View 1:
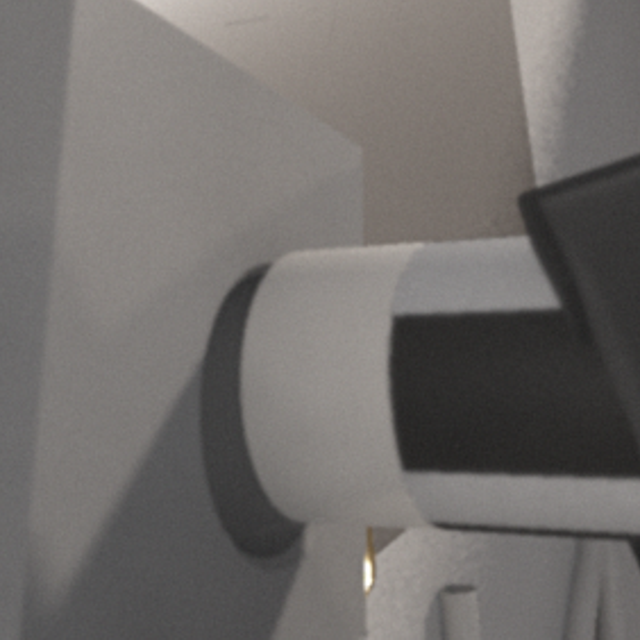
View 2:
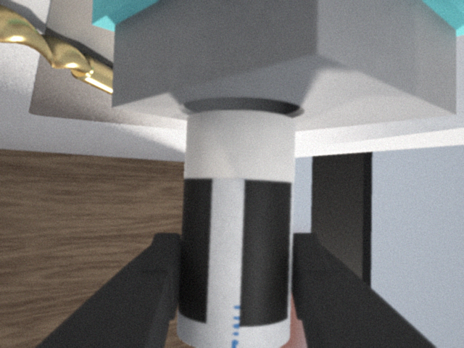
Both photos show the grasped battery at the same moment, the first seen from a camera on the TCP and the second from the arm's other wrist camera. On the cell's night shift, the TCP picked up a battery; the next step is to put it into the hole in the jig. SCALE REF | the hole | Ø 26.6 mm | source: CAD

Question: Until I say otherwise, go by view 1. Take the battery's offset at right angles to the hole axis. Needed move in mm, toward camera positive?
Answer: 3 mm
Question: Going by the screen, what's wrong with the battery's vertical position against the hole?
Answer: It's high
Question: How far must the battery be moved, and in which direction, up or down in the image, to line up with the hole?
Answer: 3 mm down
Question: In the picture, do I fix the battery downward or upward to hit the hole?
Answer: Fix it downward in the picture.
